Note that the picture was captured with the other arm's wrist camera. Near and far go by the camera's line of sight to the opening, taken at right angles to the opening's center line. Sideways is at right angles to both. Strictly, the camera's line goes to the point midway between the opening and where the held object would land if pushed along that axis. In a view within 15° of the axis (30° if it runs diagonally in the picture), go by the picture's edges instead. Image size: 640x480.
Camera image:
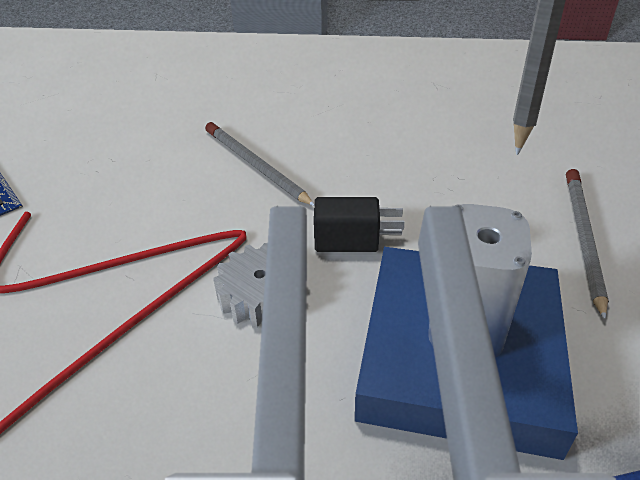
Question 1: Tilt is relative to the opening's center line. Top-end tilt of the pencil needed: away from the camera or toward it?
The top end needs tilting 9° toward the camera.
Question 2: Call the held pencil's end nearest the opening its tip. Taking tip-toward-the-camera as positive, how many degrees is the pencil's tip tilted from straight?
9 degrees
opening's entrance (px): (489, 235)
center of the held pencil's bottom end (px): (517, 154)
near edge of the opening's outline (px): (487, 242)
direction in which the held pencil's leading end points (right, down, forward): [-0.01, 0.84, 0.55]
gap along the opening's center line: 0.043 m
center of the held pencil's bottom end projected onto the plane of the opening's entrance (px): (497, 235)
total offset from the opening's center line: 0.003 m
